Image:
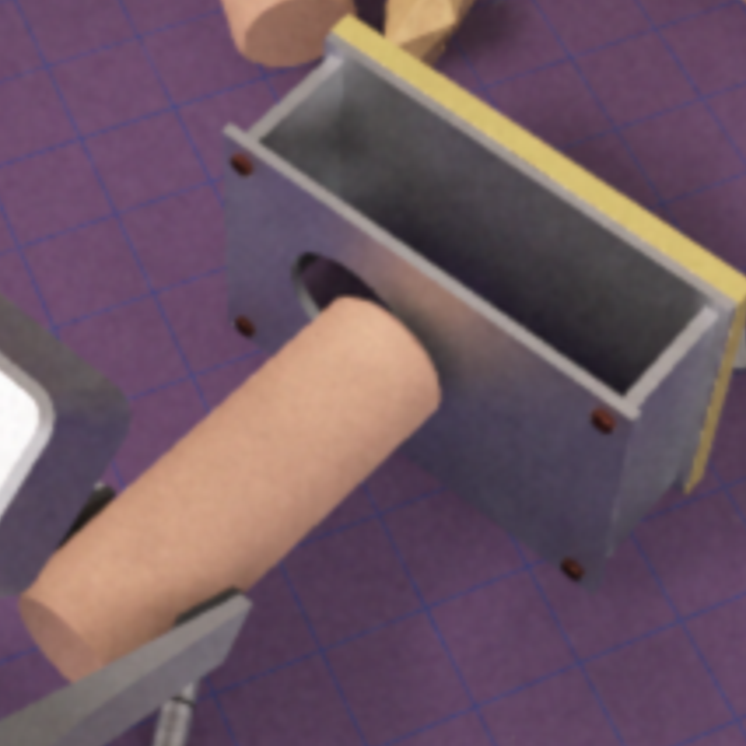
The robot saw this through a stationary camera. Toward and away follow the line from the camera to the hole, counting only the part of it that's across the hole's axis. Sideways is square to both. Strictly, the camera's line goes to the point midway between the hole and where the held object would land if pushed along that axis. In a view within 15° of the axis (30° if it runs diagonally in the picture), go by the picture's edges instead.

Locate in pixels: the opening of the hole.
(349, 313)

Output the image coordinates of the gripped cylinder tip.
(389, 351)

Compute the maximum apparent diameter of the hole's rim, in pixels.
156

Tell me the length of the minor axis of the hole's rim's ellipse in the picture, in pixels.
66

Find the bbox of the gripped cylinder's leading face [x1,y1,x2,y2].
[342, 300, 438, 402]

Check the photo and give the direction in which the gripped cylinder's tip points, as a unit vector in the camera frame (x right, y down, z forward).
[0.67, -0.57, 0.48]

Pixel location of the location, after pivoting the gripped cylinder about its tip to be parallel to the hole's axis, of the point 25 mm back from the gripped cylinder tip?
(305, 437)

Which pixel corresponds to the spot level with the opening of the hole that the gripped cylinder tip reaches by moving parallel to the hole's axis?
(395, 345)

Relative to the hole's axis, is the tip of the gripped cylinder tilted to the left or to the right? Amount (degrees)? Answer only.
2 deg right

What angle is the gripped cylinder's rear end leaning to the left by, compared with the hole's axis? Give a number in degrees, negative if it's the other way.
+2

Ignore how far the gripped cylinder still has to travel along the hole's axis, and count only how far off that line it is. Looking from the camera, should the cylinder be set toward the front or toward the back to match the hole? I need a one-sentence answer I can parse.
It should be set toward the back.

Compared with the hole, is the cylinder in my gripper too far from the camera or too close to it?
It's too close to the camera.

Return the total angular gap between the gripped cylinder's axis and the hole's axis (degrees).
2
